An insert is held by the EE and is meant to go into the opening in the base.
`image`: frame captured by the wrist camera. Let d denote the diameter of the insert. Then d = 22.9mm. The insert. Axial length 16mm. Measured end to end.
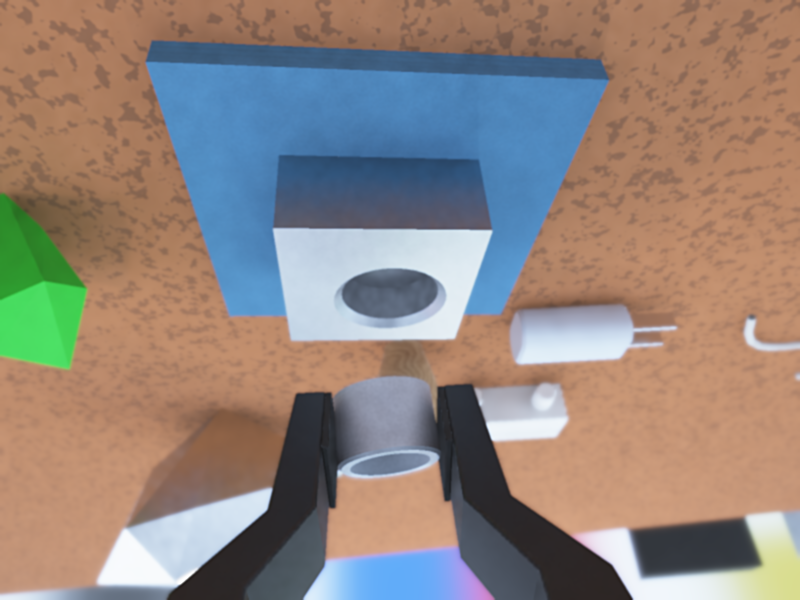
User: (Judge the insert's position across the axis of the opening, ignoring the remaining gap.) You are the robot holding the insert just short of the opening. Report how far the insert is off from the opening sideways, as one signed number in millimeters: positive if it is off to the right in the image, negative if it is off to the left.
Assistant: -3 mm
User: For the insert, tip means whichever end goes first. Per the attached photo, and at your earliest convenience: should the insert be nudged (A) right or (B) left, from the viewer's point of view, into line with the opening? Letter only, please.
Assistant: A
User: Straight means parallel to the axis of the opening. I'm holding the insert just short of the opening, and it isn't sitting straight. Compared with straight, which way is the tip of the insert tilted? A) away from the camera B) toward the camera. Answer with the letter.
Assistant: B
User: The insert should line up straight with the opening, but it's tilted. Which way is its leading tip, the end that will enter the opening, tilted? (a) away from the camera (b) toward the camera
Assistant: b
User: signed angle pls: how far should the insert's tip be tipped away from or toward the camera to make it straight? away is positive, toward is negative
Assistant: +2°
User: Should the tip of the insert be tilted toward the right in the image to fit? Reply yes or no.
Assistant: yes
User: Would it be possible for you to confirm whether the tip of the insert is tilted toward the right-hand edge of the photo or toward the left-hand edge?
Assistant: It is tilted toward the left-hand edge.
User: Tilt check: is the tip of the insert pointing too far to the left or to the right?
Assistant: left
